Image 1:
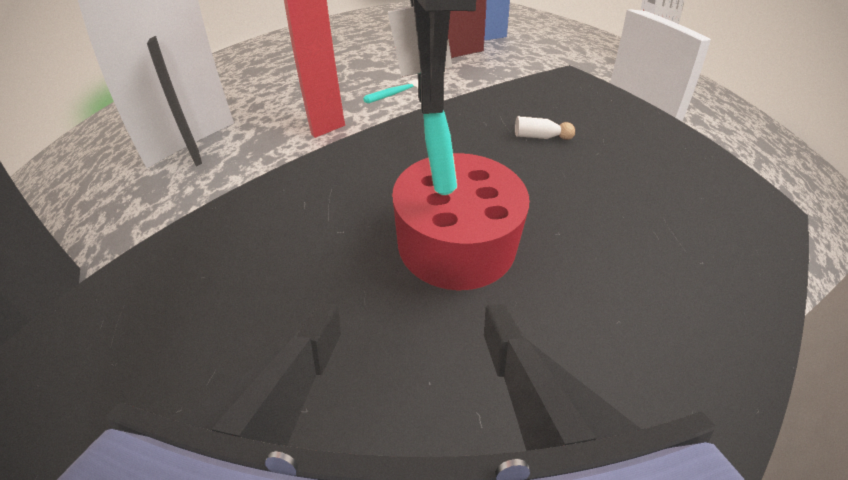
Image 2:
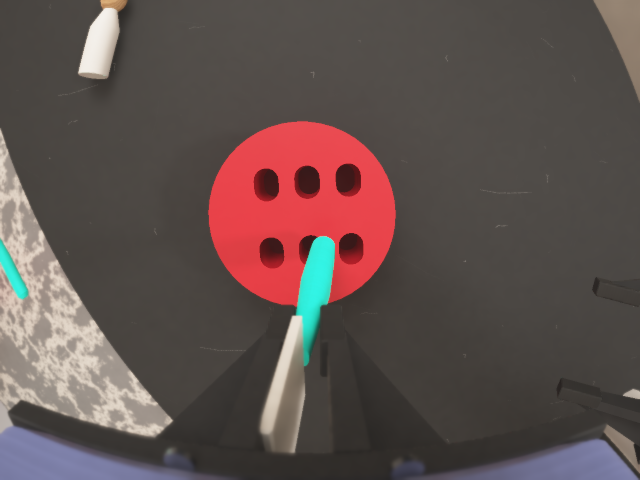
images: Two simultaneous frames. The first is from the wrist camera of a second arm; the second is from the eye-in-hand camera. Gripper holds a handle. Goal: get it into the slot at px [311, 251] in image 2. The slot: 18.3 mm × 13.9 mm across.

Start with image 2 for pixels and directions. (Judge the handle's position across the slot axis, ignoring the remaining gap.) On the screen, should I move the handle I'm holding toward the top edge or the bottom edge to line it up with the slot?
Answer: bottom

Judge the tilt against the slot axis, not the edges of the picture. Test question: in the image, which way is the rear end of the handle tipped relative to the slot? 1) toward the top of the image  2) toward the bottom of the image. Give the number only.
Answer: 2

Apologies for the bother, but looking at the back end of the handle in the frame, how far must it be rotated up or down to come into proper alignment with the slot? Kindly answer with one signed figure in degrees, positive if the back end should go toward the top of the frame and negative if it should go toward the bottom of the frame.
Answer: +8°

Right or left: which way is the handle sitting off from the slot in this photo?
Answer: right

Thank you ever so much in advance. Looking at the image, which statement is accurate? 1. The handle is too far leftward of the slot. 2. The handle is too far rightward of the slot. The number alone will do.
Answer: 2

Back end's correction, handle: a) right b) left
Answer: a

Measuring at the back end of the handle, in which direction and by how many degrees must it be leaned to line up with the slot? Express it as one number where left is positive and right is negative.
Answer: -5°

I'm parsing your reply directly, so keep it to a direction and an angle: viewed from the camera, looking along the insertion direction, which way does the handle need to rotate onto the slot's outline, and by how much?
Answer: counterclockwise 3°

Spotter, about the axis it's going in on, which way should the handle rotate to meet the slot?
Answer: Counterclockwise

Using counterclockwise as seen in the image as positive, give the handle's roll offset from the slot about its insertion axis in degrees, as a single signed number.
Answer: -3
